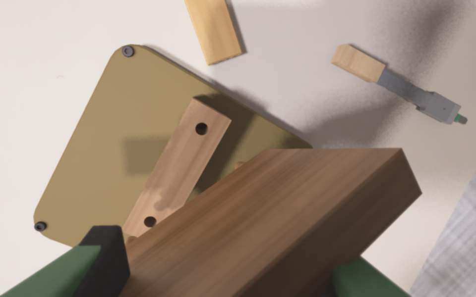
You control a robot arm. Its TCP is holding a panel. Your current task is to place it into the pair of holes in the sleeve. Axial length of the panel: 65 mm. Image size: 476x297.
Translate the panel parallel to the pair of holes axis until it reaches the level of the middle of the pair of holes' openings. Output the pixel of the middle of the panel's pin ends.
(190, 184)

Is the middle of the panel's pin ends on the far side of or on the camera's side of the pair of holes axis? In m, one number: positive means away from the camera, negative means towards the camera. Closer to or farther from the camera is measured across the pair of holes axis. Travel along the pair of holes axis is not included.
0.0032

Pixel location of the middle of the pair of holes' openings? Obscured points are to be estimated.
(175, 176)

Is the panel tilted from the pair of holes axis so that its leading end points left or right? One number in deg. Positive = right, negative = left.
-10

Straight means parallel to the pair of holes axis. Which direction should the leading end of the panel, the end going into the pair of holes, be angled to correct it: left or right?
right

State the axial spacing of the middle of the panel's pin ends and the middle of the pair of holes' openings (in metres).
0.0173 m

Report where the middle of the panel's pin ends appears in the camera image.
(189, 201)

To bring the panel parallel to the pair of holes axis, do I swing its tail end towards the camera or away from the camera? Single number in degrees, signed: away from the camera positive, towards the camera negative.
14

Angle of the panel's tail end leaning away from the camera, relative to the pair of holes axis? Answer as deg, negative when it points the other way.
-14

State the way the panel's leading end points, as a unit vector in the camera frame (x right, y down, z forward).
[-0.36, 0.01, 0.93]

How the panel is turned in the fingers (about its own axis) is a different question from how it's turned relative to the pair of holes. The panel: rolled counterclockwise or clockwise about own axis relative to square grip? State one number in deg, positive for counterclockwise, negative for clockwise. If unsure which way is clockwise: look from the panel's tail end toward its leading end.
31

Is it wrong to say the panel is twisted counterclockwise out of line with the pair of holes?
Yes
